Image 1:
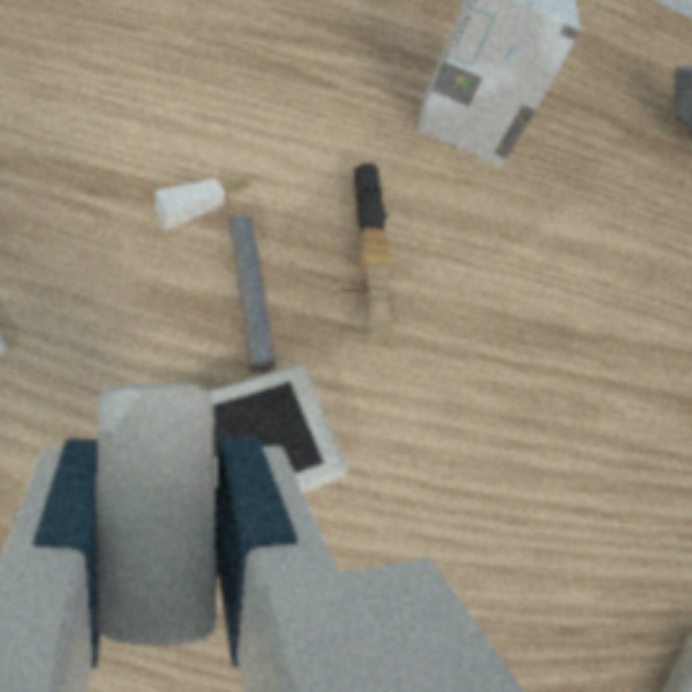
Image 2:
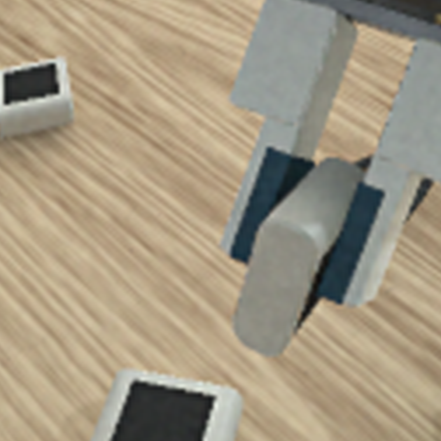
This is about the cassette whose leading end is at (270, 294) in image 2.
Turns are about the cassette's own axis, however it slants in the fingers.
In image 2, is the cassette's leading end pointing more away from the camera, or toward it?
Toward
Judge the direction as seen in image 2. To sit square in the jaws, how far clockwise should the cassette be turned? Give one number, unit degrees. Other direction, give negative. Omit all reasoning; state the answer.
-6
